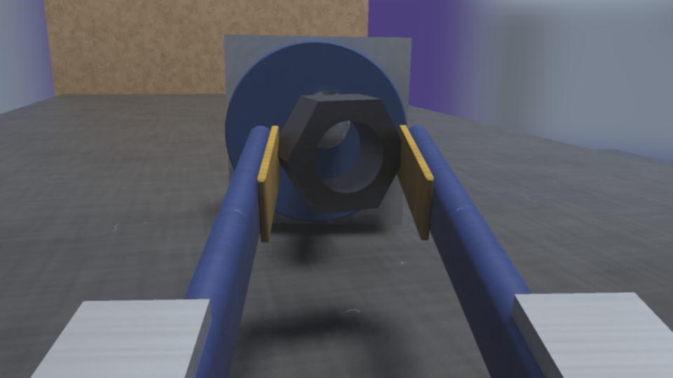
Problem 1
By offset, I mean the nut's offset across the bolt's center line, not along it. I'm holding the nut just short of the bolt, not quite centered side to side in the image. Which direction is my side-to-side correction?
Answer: Leftward.
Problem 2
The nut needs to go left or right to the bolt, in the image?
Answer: Left
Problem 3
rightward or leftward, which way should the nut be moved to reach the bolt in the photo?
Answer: leftward
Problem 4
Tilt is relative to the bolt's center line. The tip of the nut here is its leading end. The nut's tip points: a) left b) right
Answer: a
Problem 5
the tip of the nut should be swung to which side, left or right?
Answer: right
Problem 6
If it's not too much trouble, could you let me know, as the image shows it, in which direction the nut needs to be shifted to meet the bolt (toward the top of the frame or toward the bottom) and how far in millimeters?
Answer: Toward the top of the frame, 1.9 mm
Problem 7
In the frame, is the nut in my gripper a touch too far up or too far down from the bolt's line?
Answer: down
